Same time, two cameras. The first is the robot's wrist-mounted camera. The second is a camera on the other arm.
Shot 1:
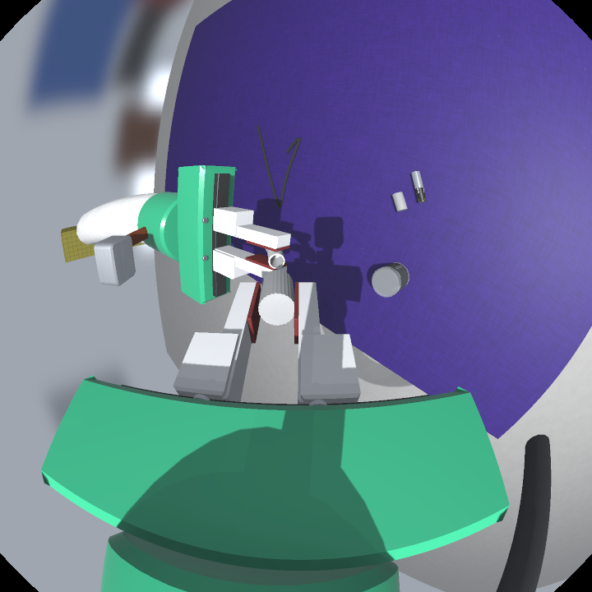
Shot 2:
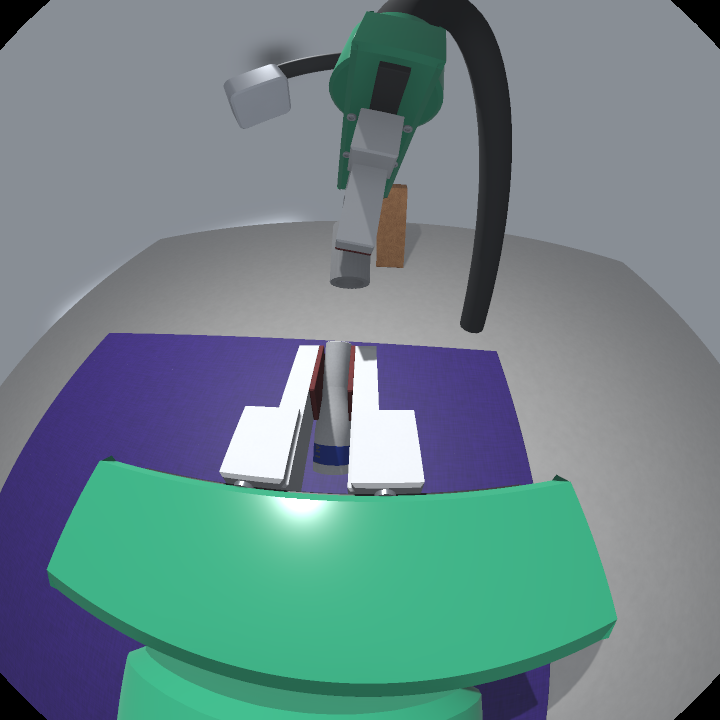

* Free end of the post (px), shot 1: (276, 261)
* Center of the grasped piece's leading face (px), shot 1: (277, 283)
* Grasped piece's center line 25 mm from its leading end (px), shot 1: (277, 305)
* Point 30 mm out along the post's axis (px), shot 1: (280, 281)
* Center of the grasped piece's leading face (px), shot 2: (349, 283)
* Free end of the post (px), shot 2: (339, 343)
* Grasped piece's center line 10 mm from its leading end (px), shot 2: (350, 262)
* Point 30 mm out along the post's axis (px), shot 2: (344, 280)
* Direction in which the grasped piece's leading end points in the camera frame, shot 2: [-0.03, 1.00, -0.06]
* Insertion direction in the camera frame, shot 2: [-0.06, 0.99, -0.14]
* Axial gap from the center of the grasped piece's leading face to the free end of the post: 28.2 mm
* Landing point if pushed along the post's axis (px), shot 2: (345, 343)
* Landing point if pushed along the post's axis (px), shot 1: (274, 265)

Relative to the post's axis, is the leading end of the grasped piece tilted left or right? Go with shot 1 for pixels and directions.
Right

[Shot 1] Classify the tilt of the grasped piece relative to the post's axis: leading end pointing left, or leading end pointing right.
Right

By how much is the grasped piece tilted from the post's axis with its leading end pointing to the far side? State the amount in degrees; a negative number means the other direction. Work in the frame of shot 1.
3

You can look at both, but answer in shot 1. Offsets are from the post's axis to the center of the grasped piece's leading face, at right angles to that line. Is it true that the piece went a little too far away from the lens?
Yes

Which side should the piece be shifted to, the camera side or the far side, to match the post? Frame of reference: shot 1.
The camera side, 2.4 mm.

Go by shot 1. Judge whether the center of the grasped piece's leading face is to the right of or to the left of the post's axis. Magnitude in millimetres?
Left, 2.0 mm

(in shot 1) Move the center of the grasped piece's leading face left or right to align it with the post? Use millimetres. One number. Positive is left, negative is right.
-2.0

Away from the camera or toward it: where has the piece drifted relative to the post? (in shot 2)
Toward it
